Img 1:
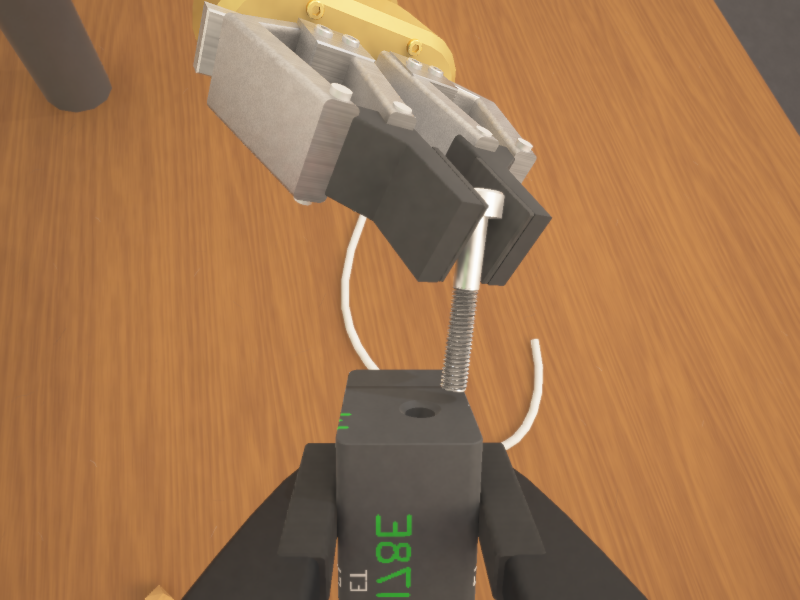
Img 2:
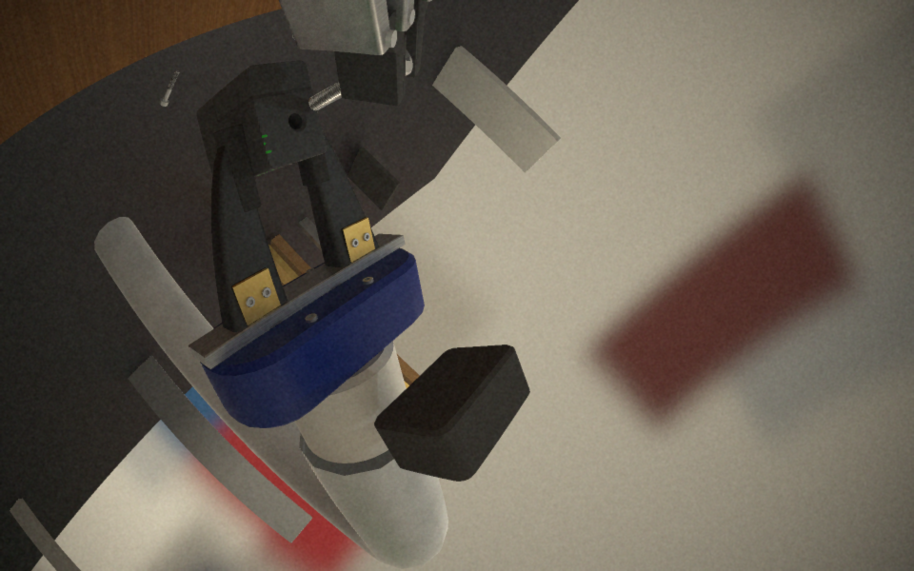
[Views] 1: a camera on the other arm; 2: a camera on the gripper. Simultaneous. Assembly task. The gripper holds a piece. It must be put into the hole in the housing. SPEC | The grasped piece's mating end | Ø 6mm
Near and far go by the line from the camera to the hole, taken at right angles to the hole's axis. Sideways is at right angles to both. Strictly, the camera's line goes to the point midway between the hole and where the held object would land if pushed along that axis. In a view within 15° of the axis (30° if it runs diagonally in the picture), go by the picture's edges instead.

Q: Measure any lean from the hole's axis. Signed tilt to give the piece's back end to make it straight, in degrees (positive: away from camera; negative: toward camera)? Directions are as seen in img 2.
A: -7°
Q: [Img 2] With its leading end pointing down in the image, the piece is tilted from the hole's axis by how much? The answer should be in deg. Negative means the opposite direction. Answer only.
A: 4
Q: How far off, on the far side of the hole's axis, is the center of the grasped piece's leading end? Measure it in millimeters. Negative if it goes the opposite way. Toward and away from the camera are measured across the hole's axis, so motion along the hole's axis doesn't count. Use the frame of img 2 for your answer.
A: 8.5
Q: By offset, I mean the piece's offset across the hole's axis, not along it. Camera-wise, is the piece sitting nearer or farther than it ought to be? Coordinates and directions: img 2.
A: farther
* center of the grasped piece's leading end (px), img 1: (453, 388)
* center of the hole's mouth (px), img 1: (420, 408)
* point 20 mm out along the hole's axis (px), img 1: (422, 318)
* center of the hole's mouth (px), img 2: (297, 120)
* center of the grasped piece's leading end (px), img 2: (313, 104)
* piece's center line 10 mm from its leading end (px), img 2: (331, 94)
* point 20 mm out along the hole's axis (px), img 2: (329, 106)
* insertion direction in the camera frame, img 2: [-0.84, -0.04, 0.55]
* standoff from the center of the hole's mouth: 2.7 mm
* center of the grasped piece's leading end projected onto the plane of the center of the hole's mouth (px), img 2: (309, 106)
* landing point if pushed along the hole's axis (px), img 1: (452, 399)
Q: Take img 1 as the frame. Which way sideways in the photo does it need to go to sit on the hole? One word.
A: left
